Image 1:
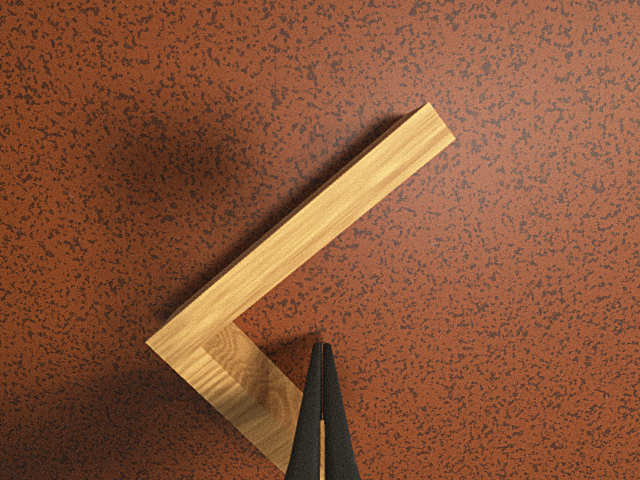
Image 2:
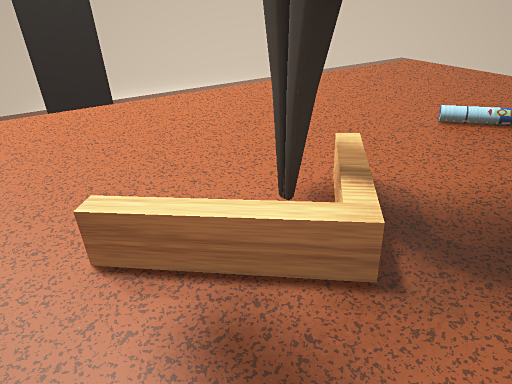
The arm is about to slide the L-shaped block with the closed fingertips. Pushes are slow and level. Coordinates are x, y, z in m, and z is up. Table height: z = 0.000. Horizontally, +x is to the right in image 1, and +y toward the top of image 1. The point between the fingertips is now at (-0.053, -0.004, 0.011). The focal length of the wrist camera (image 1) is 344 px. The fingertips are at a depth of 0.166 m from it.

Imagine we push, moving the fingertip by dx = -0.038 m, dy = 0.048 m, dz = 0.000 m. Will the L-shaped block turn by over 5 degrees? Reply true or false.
false
